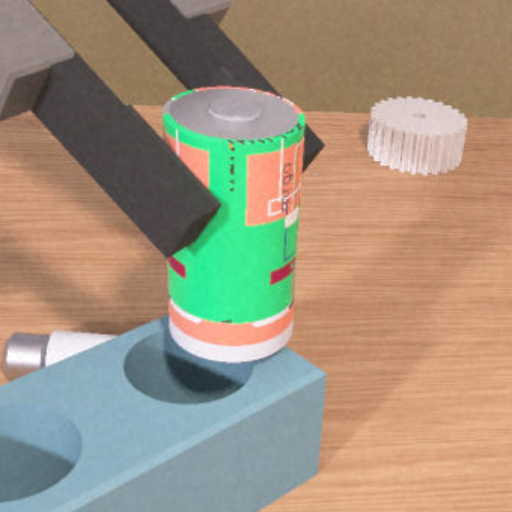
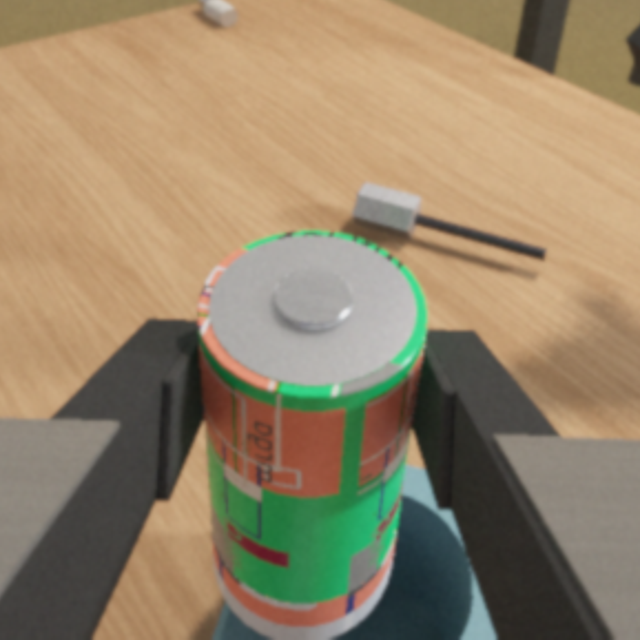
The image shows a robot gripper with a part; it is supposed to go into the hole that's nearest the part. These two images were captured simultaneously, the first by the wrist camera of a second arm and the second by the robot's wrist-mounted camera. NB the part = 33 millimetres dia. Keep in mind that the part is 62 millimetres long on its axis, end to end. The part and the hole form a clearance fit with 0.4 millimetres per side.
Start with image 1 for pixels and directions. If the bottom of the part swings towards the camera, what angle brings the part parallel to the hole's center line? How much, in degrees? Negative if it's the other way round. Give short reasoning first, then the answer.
Bottom at [231, 326]
50 mm back along its center line: [234, 156]
If it were straight, that would be at [233, 156]
The difference has a component of 0.2 px away from the camera
At about 1.82 px/mm, that's 0.2 / 1.82 = 0.1 mm
Its tail end leans asin(0.1 / 50) = 0° that way
Final answer: 0

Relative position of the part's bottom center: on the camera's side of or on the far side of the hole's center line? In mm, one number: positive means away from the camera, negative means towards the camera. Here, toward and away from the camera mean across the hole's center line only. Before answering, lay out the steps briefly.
Image 1: bottom at [231, 326], hole at [189, 363]
Image 2: bottom at [303, 544], hole at [382, 574]
Let g be the gap along the axis, d the offset away from image 1's camera, and s the offset to the right in image 1
s ≈ 11.1 mm
In image 1 it looks 9.9 mm out along the axis: 0.8 g + 0.61 d - 0.02 s = 9.9
In image 2 it looks 1.8 mm out along the axis: 0.48 g - 0.66 d + 0.57 s = 1.8
Solving: g = 4.8 mm, d = 10.3 mm
Final answer: 10.3
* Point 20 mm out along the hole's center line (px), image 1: [188, 300]
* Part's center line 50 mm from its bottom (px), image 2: [311, 354]
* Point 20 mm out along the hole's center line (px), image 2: [391, 510]
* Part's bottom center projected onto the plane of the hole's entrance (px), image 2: [302, 559]
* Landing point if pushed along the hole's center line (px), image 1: [231, 340]
